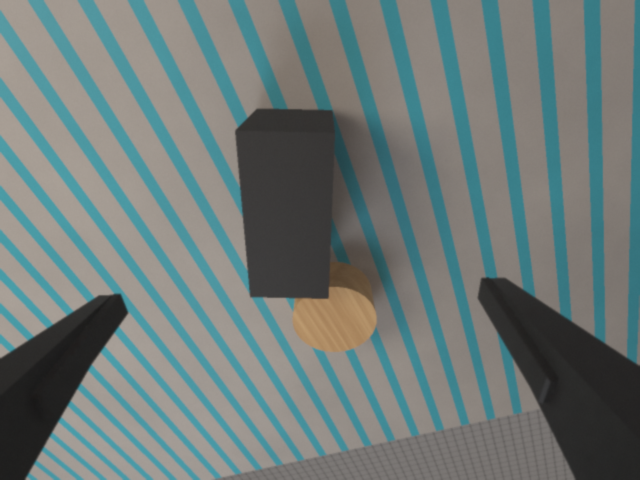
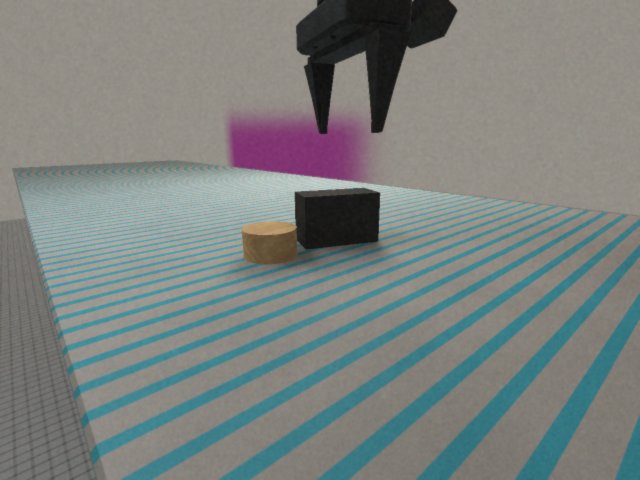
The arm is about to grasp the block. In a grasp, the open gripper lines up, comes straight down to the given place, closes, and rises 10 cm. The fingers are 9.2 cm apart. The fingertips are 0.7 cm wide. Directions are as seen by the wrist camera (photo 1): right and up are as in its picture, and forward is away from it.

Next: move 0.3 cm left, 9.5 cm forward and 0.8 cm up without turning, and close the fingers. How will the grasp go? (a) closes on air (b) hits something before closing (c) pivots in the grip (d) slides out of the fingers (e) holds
e
